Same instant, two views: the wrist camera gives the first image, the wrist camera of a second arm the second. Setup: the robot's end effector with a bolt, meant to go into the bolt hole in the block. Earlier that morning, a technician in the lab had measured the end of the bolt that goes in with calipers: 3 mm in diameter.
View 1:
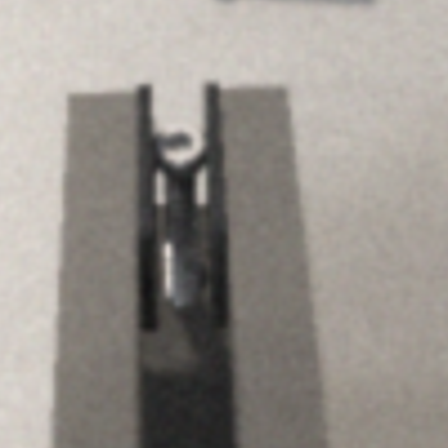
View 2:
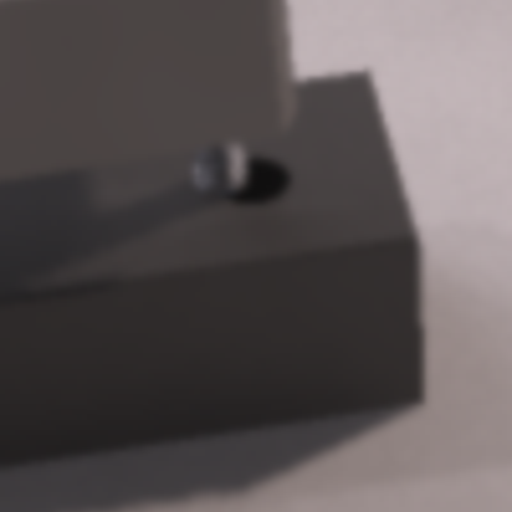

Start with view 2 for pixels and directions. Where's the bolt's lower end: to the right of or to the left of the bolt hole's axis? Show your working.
Leading end at [220, 178], bolt hole at [254, 181]
Gap along the axis ≈ 0.4 mm
Pushed straight in, it lands at [221, 184]
Its miss has a component of 33.1 px to the left
Scale that way ≈ 16.68 px/mm
Offset = 33.1 / 16.68 = 2.0 mm
So: Left
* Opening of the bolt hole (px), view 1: [185, 276]
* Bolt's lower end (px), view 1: [184, 291]
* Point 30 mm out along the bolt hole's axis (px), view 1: [175, 38]
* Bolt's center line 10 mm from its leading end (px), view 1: [182, 219]
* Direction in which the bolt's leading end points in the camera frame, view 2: [0.05, 0.78, 0.62]
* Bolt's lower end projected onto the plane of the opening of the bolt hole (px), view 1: [184, 294]
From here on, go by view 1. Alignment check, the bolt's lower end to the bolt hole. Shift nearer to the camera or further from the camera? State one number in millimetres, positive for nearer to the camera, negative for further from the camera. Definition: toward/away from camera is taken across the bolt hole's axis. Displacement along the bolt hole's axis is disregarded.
-2.0
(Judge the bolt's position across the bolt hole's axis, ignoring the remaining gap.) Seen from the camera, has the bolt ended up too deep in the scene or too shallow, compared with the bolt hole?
Too shallow
